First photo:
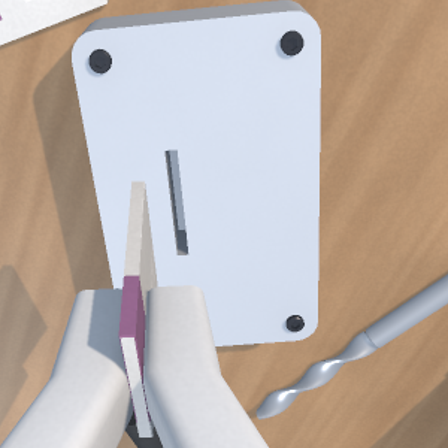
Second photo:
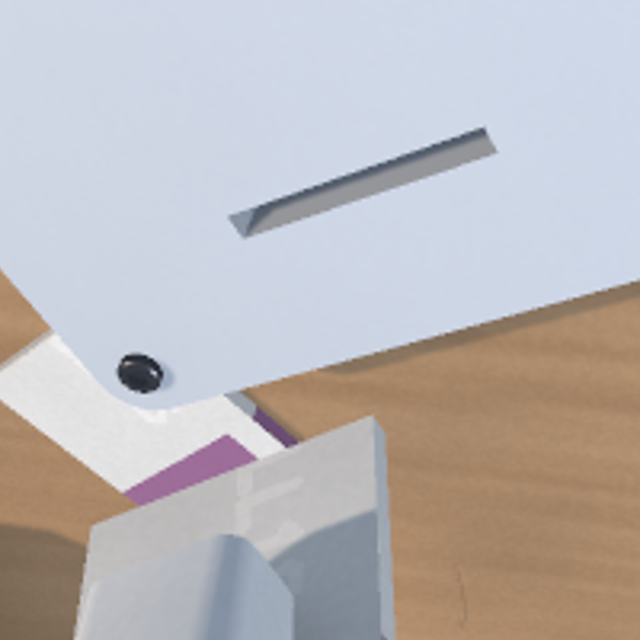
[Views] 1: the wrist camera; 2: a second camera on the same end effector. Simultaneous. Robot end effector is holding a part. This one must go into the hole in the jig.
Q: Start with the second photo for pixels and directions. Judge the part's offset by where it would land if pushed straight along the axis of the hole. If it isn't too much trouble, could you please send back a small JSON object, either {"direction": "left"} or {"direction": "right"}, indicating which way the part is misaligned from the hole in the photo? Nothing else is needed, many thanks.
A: {"direction": "left"}

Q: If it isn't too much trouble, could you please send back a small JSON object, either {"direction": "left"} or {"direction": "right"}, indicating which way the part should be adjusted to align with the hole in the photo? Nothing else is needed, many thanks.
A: {"direction": "right"}

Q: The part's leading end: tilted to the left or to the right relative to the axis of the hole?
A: Left

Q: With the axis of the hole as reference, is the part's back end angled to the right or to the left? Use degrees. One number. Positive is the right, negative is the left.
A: +10

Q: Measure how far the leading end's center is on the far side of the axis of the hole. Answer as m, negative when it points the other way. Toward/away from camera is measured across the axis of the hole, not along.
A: +0.0075

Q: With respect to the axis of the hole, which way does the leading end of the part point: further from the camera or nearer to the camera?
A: Further
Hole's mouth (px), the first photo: (177, 205)
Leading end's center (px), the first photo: (145, 237)
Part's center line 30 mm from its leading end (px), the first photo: (138, 380)
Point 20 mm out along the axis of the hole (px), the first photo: (174, 249)
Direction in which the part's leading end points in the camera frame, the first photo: [-0.02, -0.72, 0.70]
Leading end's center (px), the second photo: (234, 479)
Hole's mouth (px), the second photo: (356, 186)
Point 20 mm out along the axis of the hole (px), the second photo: (301, 355)
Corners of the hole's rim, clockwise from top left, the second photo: (227, 216), (484, 126), (498, 153), (243, 239)
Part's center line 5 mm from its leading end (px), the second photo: (231, 525)
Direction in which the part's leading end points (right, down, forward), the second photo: [-0.02, -0.72, 0.70]
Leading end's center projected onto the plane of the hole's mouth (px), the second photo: (313, 245)
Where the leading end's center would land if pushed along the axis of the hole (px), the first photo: (154, 177)
